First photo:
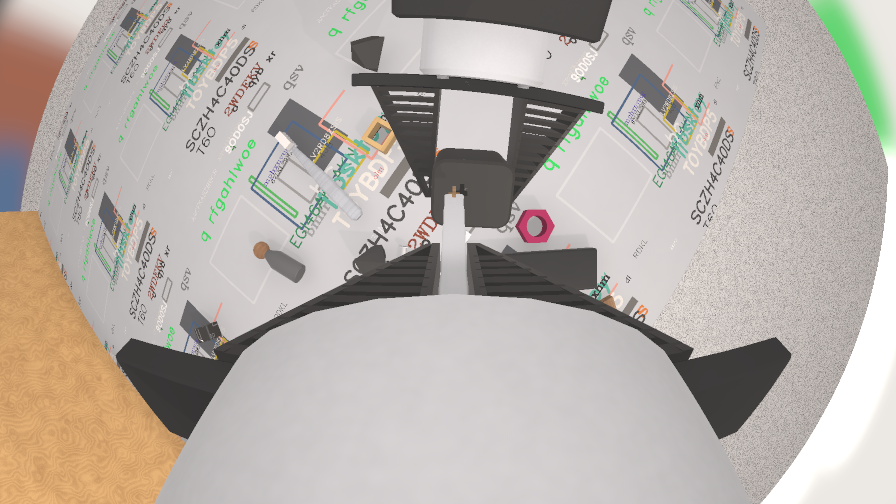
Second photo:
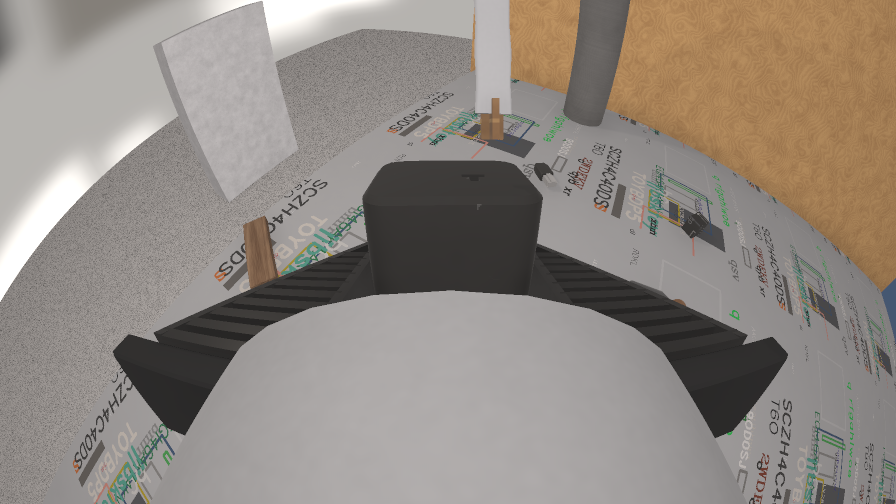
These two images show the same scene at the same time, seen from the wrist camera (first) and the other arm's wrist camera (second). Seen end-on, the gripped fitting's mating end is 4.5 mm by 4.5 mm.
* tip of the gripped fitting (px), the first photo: (454, 191)
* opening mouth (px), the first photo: (462, 189)
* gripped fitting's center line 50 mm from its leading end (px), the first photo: (453, 269)
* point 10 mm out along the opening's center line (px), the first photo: (462, 196)
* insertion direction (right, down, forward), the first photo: [0.01, -0.44, 0.90]
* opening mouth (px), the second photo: (474, 177)
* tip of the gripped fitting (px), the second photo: (493, 139)
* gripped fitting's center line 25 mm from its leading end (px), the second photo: (492, 22)
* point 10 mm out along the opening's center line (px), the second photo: (475, 131)
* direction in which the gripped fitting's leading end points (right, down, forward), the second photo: [0.01, 0.94, 0.35]
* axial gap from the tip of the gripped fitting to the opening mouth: 8.6 mm
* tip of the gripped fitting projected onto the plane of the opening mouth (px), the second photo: (491, 179)
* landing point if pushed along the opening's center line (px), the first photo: (454, 185)
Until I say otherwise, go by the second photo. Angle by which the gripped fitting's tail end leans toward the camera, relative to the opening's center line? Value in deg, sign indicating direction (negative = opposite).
-9.2
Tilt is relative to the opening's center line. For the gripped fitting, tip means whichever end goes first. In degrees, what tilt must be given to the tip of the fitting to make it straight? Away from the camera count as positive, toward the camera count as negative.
+9.2°
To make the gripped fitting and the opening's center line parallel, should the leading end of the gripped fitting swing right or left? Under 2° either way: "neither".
neither
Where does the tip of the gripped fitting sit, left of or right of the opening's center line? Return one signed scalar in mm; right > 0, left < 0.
3.7
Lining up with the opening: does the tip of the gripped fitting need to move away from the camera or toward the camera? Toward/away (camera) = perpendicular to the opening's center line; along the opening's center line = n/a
away
